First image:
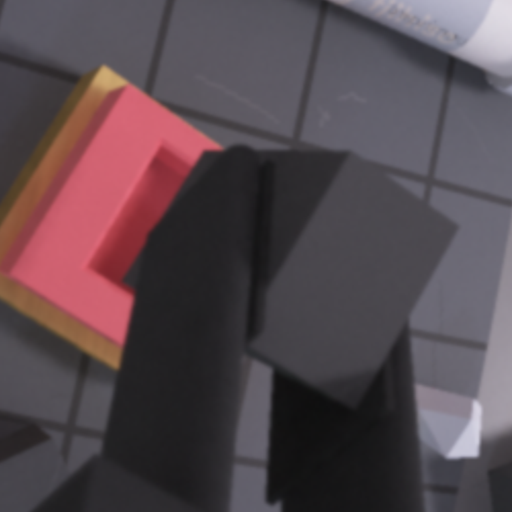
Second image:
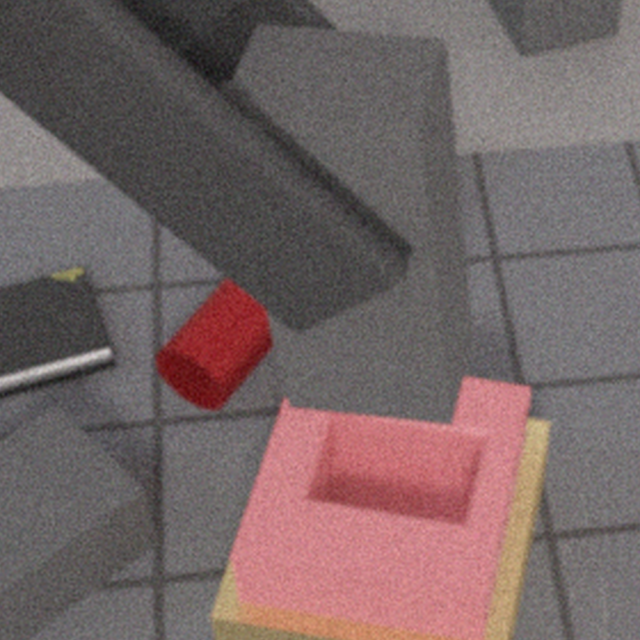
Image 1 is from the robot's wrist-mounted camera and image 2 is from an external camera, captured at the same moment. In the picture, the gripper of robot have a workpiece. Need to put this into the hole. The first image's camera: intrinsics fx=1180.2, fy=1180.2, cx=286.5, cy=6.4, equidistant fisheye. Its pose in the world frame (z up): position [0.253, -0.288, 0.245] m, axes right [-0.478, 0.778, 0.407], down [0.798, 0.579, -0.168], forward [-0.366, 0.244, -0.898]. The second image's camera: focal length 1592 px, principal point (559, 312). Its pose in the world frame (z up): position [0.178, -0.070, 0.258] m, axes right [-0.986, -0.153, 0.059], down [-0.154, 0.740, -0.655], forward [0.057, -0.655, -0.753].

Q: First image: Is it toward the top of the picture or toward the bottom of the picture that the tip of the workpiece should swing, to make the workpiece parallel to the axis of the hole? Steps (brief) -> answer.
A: Tip at (205, 242)
50 mm back along its center line: (315, 272)
If it were straight, that would be at (335, 248)
The difference has a component of 24.1 px toward the bottom of the picture
At about 7.58 px/mm, that's 24.1 / 7.58 = 3.2 mm
Its back end leans asin(3.2 / 50) = 4° that way, so its tip points toward the top of the picture
So: Down
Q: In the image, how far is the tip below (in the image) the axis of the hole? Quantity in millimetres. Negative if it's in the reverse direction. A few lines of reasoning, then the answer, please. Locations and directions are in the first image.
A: Tip at (205, 242), hole at (165, 231)
Gap along the axis ≈ 24.5 mm
Pushed straight in, it lands at (160, 240)
Its miss has a component of 9.2 px toward the bottom of the picture
Scale that way ≈ 5.24 px/mm
Offset = 9.2 / 5.24 = 1.8 mm
So: 1.8
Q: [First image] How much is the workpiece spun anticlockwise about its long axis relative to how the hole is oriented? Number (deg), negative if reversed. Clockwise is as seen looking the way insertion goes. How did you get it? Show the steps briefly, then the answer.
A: Across its tip, its midline runs from (164, 308) to (245, 177)
Matched to the hole, that would run from (164, 308) to (245, 177)
So it's rolled about 0°
So: 0
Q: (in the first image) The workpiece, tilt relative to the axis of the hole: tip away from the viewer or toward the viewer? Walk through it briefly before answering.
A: Tip at (205, 242)
50 mm back along its center line: (315, 272)
If it were straight, that would be at (335, 248)
The difference has a component of 18.8 px toward the viewer
At about 6.87 px/mm, that's 18.8 / 6.87 = 2.7 mm
Its back end leans asin(2.7 / 50) = 3° that way, so its tip points away from the viewer
So: Away
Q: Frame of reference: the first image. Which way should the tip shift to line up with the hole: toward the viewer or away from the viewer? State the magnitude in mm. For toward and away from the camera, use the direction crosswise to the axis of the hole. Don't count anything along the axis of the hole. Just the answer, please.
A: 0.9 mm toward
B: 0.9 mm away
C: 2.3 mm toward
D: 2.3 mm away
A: B
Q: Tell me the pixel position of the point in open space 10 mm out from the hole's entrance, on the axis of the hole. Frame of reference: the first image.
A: (182, 232)
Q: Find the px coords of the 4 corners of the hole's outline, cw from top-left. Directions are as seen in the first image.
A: (162, 144), (240, 197), (169, 318), (87, 266)
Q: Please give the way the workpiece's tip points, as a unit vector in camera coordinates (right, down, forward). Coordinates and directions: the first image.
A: [-0.35, 0.11, 0.93]
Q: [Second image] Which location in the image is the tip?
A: (382, 374)
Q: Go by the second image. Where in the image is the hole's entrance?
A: (397, 464)
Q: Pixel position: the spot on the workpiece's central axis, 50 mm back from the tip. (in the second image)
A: (346, 140)
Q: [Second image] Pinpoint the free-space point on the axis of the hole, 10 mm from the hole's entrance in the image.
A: (396, 429)
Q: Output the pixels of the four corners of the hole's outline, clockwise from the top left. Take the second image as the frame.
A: (333, 409), (485, 433), (465, 521), (306, 495)
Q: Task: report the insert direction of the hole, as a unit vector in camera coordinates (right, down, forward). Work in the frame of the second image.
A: [-0.06, 0.66, 0.75]
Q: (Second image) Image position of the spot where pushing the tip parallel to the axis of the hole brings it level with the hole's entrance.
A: (386, 462)
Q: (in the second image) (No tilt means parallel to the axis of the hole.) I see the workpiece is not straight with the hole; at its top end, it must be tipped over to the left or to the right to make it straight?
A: It must be tipped to the right.
